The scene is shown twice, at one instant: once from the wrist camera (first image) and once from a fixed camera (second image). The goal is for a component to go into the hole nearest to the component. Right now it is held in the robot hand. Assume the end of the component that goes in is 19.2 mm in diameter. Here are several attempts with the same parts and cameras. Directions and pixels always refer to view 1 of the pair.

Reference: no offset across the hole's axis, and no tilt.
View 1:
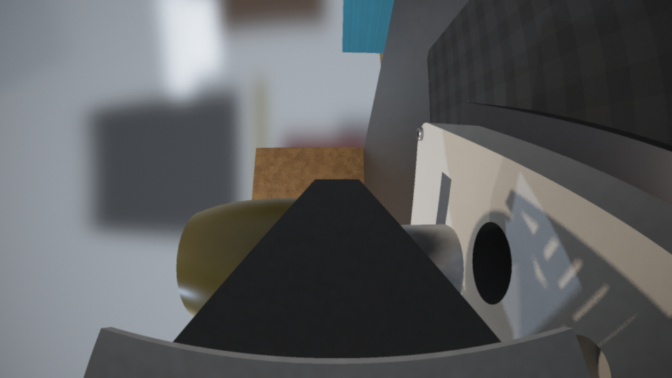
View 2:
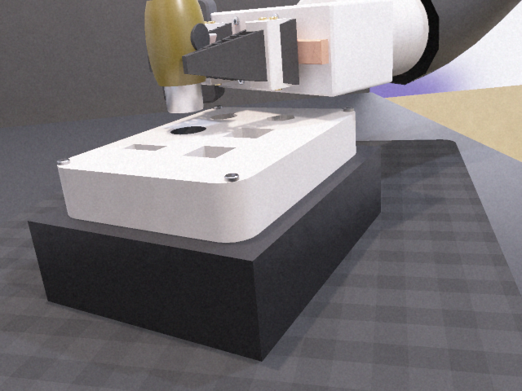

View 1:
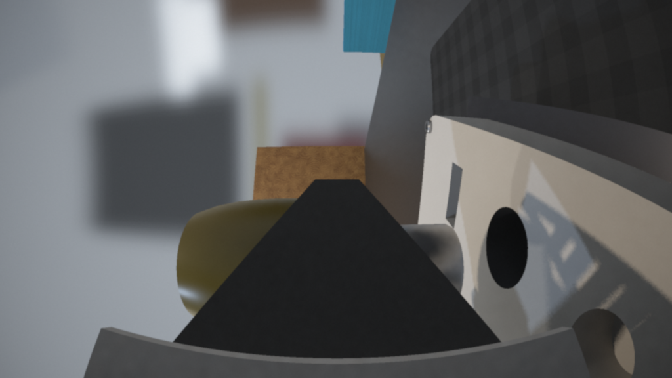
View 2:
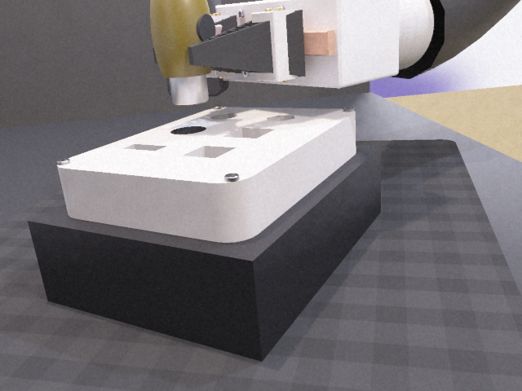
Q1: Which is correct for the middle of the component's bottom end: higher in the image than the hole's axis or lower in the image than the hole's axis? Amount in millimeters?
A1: 3 mm lower

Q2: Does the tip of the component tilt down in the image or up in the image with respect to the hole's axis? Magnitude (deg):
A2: 0.1 deg up
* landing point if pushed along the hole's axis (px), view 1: (504, 261)

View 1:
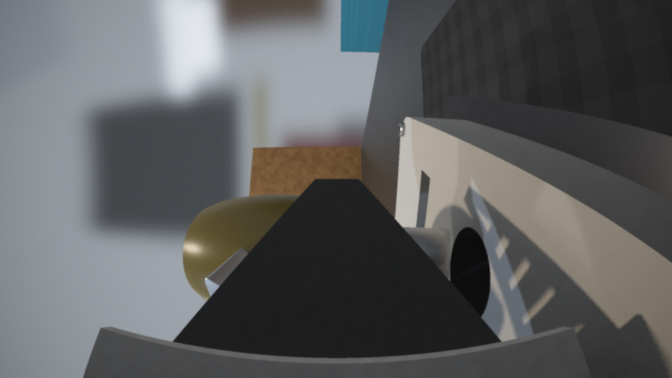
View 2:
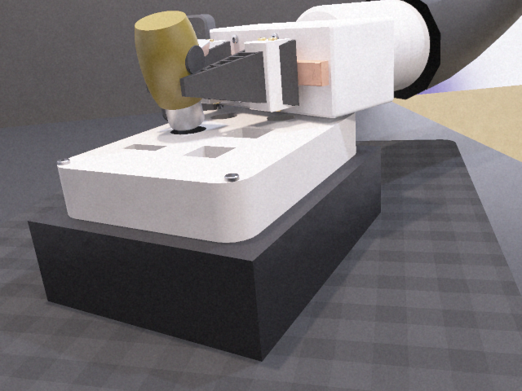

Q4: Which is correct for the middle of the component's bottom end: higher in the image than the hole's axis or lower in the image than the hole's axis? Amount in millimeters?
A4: 0 mm

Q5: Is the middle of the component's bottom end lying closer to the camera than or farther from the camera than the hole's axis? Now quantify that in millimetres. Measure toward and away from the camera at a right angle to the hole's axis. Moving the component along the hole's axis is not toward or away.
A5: 0 mm

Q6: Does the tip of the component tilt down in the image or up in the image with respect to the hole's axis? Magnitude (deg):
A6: 6.5 deg down
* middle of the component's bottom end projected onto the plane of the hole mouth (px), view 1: (467, 275)

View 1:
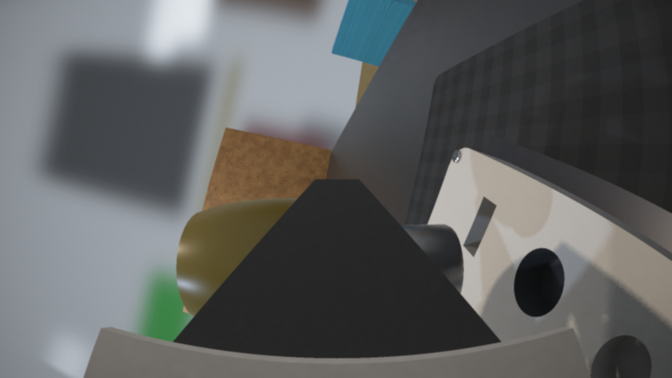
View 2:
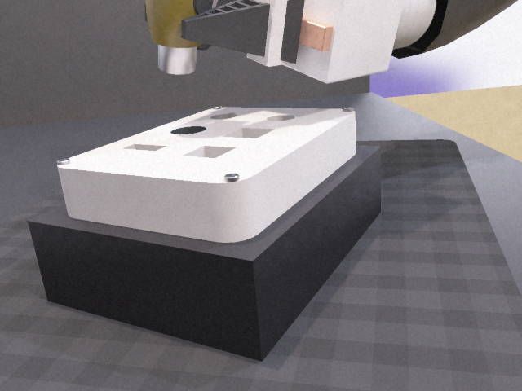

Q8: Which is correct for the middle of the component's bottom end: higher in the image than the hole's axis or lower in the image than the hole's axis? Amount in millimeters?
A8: 2 mm higher

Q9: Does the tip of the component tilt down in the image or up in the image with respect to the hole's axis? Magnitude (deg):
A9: 9.8 deg up
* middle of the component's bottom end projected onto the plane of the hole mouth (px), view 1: (538, 276)
